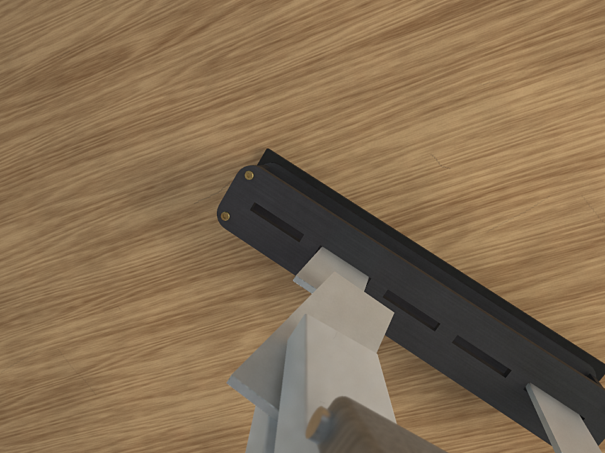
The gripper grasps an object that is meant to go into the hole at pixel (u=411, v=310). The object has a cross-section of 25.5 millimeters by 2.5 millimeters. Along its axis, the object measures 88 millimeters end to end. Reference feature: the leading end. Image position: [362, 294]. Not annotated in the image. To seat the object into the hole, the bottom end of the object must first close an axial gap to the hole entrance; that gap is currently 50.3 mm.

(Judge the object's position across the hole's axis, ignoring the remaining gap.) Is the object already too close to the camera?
Yes

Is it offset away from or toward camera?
Toward

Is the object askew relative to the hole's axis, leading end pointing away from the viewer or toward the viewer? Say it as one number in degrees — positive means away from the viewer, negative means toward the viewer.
-2

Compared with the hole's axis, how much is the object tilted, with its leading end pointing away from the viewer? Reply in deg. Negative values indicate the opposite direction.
-2

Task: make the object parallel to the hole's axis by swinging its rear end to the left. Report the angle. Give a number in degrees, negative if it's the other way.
-5

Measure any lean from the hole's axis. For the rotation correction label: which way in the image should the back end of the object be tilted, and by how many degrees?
Right, 5°

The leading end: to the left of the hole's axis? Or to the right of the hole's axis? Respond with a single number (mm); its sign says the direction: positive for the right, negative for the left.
-20

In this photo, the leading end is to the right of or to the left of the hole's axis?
Left
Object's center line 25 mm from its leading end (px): [346, 316]
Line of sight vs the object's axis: 20°
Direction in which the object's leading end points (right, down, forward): [0.30, -0.16, 0.94]
